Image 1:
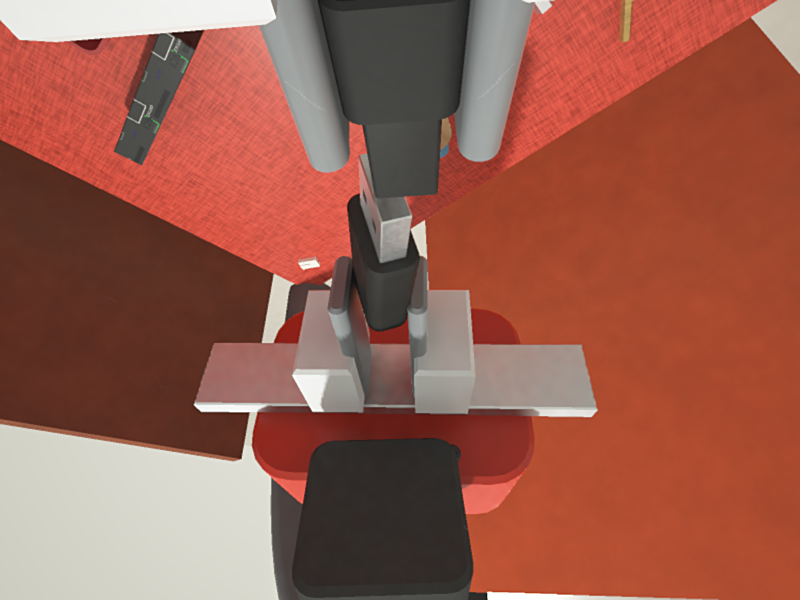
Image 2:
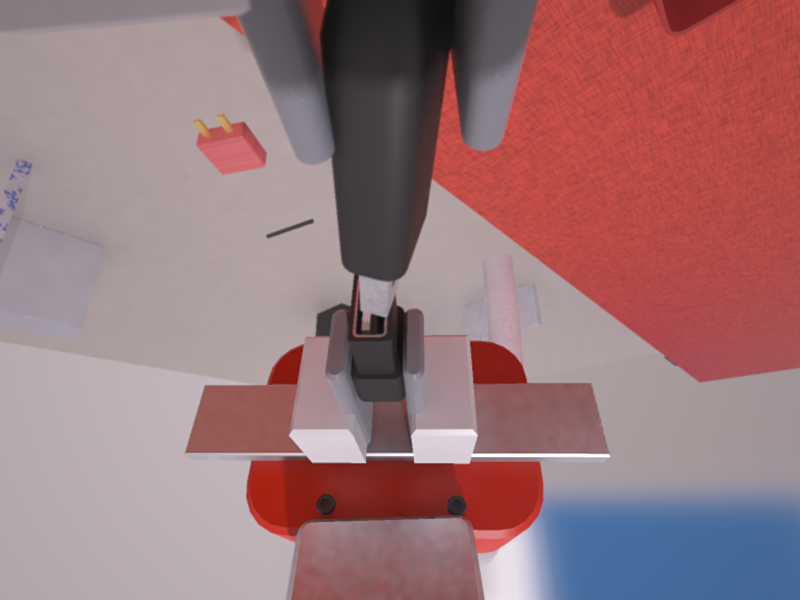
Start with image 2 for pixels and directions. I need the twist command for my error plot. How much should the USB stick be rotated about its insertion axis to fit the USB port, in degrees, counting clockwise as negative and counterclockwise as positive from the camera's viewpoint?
15°
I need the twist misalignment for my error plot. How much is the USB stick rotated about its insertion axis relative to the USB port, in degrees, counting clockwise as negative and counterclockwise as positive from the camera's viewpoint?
-15°
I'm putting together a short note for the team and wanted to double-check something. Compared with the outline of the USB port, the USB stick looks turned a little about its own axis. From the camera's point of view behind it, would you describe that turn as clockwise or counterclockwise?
Clockwise
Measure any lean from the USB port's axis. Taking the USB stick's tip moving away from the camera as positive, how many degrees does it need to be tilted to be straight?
-2°
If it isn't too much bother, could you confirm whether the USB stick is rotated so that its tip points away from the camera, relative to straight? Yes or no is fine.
Yes
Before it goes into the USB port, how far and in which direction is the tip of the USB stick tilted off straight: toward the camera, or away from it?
2° away from the camera
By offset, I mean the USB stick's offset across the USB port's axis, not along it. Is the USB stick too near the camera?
Yes
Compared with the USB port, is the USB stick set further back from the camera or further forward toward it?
Further forward
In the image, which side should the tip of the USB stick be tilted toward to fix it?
Right
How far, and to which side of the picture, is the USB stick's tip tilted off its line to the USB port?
6° to the left
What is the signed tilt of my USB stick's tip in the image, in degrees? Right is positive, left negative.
-6°
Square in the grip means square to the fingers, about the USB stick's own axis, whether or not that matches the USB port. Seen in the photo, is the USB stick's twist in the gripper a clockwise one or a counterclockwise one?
It's a clockwise twist.
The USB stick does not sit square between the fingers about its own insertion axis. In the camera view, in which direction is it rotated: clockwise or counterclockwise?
Clockwise
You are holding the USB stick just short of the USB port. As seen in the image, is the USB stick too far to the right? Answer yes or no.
Yes
